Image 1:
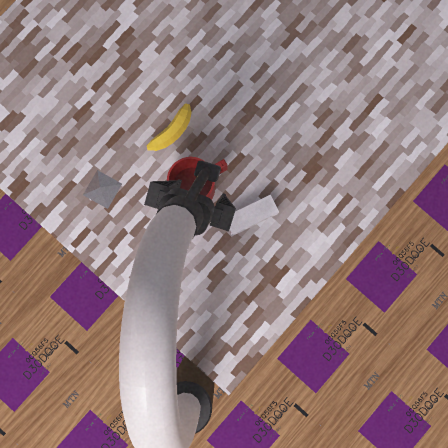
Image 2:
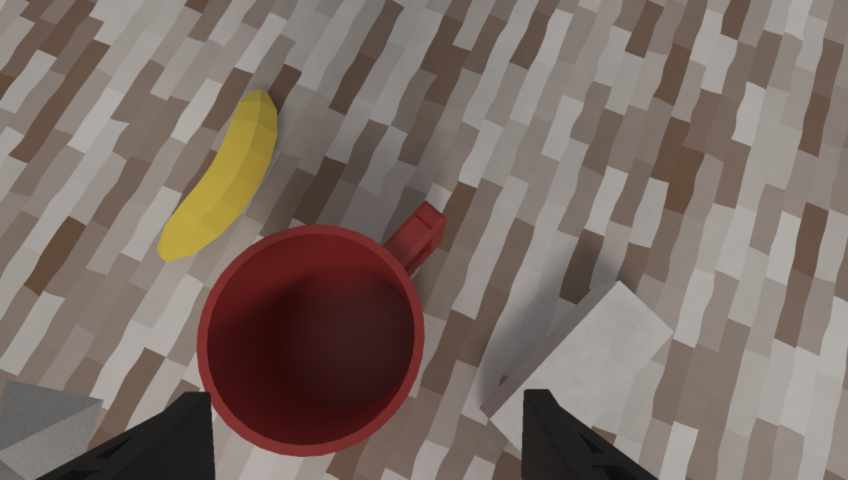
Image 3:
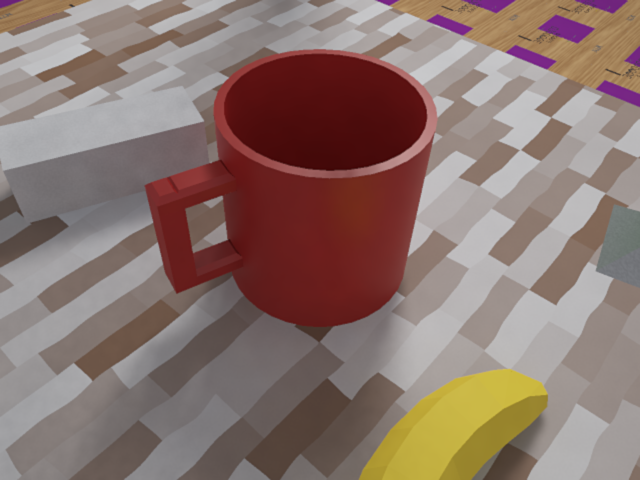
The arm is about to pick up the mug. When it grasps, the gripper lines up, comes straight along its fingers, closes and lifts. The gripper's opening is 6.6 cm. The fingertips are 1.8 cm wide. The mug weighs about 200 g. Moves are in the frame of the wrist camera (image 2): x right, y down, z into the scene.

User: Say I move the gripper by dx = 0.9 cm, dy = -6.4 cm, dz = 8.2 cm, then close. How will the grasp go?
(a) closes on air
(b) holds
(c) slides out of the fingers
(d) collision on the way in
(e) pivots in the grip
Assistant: c

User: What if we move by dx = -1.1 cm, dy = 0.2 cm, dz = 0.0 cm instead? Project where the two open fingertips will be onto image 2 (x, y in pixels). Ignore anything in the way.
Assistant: (163, 447) and (471, 444)

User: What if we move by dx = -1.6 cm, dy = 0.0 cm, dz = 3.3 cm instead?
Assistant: (213, 383) and (440, 382)

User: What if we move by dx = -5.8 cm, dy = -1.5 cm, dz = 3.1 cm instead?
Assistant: (65, 332) and (297, 331)

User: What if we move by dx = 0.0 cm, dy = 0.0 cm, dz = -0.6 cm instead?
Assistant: (198, 452) and (529, 449)

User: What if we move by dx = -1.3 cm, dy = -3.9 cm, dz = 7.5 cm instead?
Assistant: (276, 248) and (445, 248)

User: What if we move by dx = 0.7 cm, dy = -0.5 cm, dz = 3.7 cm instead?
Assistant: (298, 362) and (517, 361)
